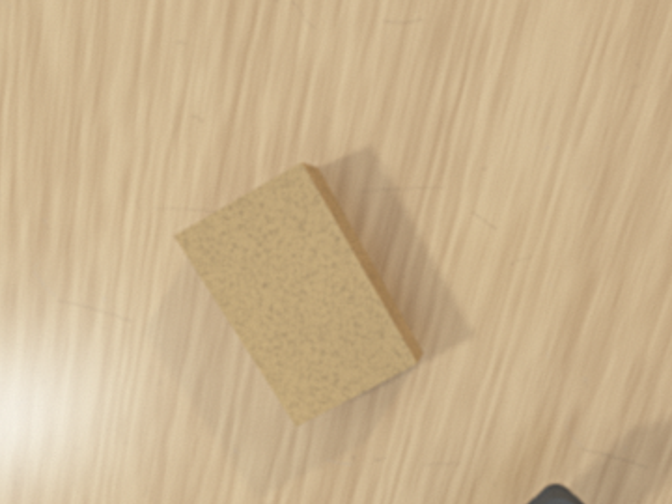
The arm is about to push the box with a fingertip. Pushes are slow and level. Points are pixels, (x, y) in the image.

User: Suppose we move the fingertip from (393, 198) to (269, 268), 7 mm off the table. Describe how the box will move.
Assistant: It slides, and turns counterclockwise by about 40° (seen from above).
